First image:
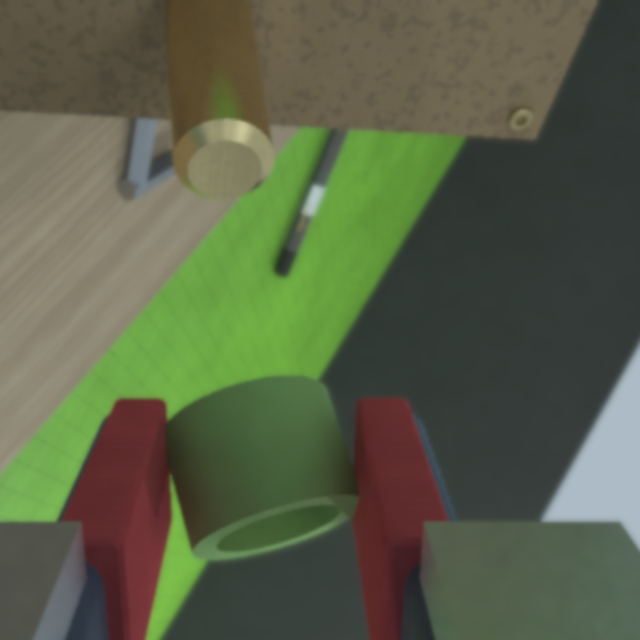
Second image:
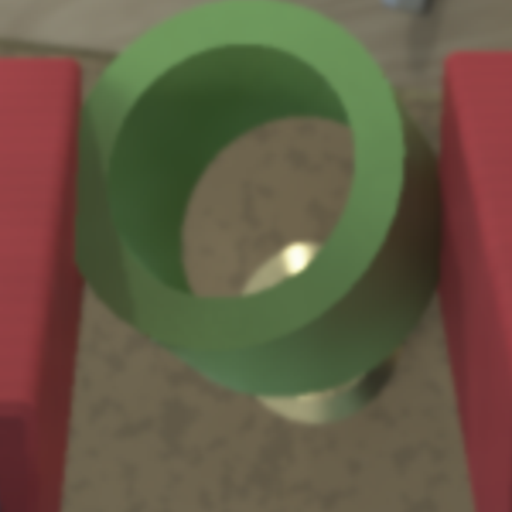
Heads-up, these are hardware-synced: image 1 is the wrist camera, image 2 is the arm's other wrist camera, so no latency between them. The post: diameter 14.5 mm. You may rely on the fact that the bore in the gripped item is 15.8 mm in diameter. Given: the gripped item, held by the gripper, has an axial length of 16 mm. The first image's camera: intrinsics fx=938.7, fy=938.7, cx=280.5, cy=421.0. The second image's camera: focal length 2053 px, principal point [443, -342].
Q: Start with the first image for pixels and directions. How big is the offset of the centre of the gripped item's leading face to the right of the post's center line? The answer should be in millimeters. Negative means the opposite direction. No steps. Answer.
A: -1

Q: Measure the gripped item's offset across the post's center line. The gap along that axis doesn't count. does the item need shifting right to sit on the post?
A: yes

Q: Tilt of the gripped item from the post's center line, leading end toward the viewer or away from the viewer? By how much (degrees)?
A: Toward, 14 degrees

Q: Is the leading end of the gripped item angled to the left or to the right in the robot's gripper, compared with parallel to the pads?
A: Left

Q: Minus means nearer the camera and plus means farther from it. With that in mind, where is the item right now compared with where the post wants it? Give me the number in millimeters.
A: +8 mm

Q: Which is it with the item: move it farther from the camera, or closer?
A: Move it closer to the camera, 8 mm.

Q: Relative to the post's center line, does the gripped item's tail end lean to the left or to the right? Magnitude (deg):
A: Right, 10 degrees

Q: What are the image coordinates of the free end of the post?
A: [224, 170]

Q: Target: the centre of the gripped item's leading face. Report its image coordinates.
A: [244, 413]

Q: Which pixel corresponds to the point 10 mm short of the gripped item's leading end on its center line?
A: [266, 486]

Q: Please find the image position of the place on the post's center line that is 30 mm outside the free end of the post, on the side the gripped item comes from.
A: [241, 333]

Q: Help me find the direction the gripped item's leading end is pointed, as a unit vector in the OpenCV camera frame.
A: [-0.29, -0.90, 0.32]

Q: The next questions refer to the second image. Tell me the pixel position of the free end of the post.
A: [316, 333]

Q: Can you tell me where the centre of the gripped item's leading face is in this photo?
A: [293, 230]

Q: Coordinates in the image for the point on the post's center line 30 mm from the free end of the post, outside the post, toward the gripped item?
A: [293, 348]

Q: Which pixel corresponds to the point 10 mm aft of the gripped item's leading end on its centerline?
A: [254, 191]

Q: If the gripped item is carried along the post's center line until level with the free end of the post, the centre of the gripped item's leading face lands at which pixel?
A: [321, 235]

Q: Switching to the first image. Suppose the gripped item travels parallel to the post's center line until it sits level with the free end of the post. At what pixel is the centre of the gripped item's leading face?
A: [224, 212]

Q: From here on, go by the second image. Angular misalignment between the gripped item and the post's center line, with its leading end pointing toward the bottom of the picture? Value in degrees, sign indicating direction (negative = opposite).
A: +13

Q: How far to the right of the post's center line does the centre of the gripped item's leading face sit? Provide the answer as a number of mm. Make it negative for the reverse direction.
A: 0
